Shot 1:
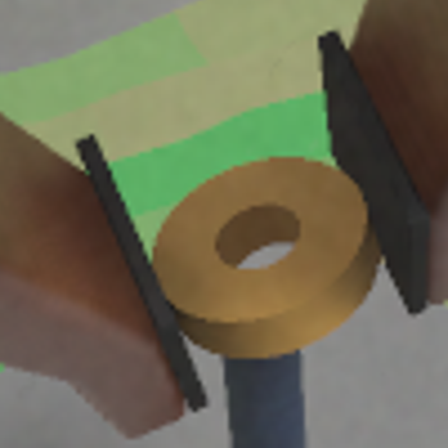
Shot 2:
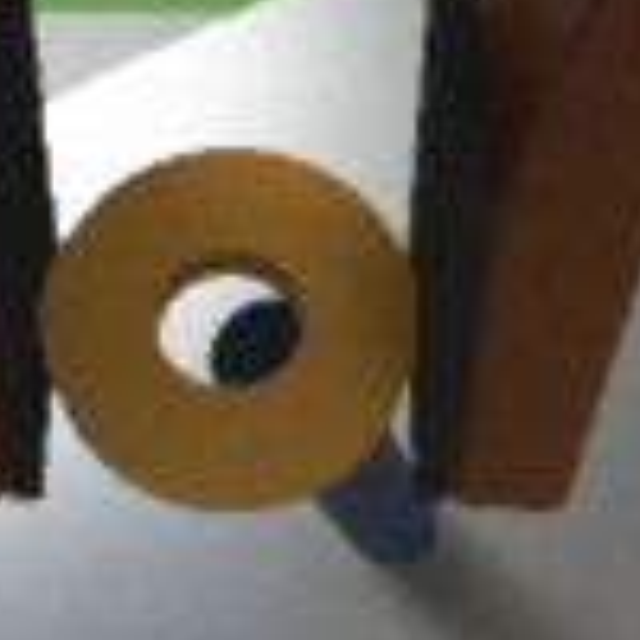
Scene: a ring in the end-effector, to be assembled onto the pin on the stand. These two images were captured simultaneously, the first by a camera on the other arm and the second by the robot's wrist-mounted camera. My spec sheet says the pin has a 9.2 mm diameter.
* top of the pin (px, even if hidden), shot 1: [257, 301]
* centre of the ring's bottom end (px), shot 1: [273, 275]
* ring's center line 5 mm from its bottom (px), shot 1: [261, 245]
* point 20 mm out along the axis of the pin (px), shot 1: [246, 168]
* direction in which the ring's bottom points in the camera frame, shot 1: [0.29, 0.67, 0.69]
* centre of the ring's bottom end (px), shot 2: [229, 342]
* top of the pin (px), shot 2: [270, 354]
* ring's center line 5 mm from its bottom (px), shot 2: [230, 323]
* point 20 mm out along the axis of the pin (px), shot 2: [204, 265]
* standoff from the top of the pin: 3.4 mm
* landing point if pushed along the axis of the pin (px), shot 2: [240, 355]
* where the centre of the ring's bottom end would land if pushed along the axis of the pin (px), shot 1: [275, 296]

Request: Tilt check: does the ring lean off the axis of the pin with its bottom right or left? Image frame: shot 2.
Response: left
